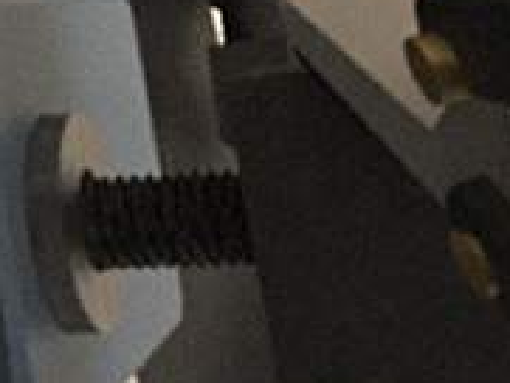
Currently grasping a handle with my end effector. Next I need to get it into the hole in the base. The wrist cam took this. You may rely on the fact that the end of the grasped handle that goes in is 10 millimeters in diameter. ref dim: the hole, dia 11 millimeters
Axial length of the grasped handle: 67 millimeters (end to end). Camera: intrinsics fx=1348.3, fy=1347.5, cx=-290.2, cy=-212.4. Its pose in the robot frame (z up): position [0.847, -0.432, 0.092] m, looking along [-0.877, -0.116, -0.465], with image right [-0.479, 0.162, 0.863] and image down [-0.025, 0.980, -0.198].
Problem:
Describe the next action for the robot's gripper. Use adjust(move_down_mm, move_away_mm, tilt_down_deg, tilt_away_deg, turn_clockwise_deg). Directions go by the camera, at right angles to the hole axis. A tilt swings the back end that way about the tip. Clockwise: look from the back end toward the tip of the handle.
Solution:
adjust(-0.4, -0.2, 0, 0, 0)
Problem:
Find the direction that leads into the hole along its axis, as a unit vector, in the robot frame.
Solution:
[0.00, 0.00, -1.00]
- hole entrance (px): (93, 220)
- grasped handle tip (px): (95, 223)
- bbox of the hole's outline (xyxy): [77, 167, 108, 273]
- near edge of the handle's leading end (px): (83, 224)
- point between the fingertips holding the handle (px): (414, 189)
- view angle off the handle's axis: 75°
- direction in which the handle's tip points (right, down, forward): [-0.86, 0.20, 0.46]
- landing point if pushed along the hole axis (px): (94, 223)
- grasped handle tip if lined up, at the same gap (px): (94, 219)
